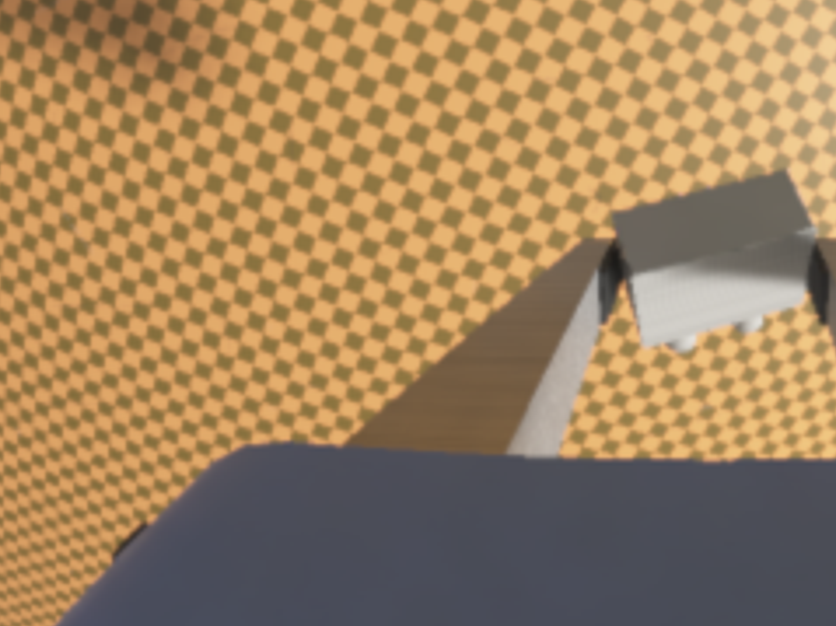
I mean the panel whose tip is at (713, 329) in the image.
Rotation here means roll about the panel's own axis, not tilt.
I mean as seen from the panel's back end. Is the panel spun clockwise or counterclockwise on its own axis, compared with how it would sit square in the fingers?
counterclockwise
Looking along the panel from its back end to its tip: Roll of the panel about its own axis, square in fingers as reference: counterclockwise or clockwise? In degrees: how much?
18° counterclockwise
